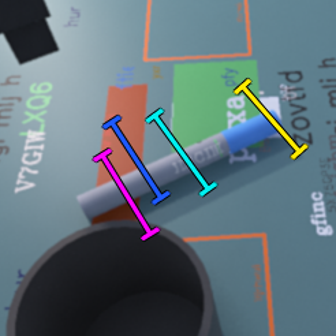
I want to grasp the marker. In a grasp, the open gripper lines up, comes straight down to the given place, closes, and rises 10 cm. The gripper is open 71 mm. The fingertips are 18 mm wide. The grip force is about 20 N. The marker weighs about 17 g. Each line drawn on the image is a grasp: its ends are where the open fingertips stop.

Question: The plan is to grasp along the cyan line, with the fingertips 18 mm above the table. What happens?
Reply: The fingers miss it, and close on air.
